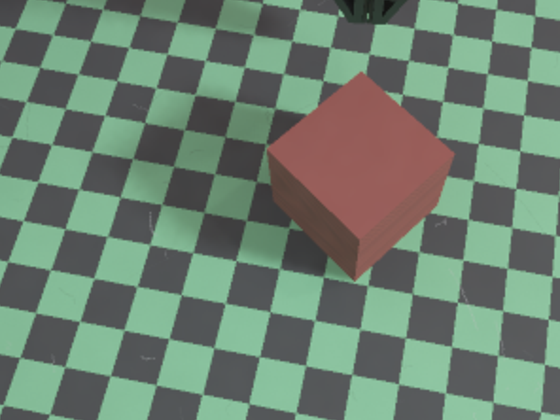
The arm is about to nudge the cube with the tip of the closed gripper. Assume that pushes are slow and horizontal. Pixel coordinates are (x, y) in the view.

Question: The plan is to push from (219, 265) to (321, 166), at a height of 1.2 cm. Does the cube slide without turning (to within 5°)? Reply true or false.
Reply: false
